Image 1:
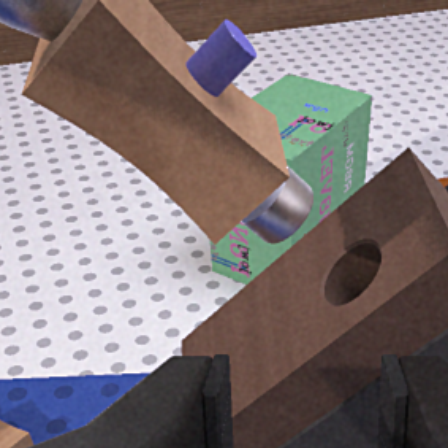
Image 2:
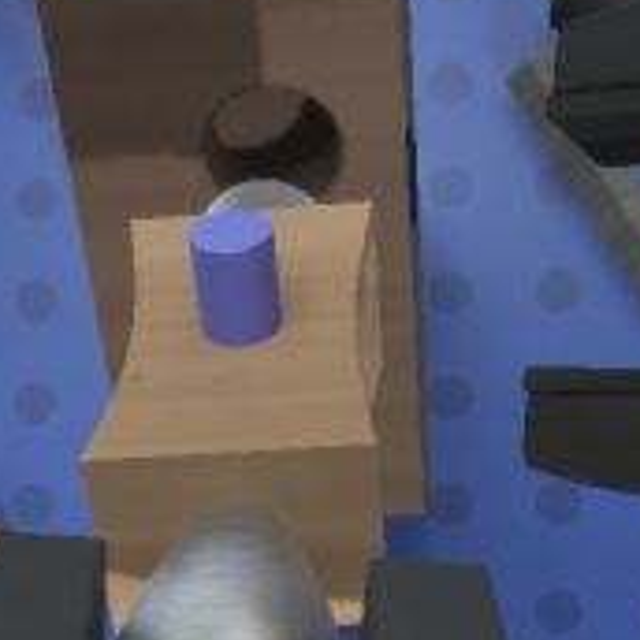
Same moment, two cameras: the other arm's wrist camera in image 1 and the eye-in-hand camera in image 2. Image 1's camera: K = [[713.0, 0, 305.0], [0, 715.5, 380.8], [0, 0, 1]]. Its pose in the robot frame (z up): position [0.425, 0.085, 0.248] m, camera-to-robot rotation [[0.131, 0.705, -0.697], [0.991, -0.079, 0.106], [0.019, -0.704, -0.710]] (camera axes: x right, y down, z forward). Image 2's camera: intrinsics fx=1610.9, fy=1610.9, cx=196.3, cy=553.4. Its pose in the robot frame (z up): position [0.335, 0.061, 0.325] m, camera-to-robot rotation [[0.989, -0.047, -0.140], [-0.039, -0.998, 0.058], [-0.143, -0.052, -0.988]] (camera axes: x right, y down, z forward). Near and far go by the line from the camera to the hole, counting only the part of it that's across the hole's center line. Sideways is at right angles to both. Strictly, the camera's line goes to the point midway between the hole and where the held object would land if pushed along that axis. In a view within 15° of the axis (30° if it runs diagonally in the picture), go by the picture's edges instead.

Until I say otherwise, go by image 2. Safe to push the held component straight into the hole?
Yes. It's lined up and straight, so guide it straight in.
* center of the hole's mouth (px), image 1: [350, 272]
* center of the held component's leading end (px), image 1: [288, 215]
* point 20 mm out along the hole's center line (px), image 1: [273, 205]
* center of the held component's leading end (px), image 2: [264, 236]
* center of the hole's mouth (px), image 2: [272, 154]
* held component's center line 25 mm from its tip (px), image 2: [251, 395]
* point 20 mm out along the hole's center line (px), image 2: [263, 258]
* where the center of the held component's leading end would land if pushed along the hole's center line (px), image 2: [272, 150]
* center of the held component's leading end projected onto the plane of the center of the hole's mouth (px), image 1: [351, 271]
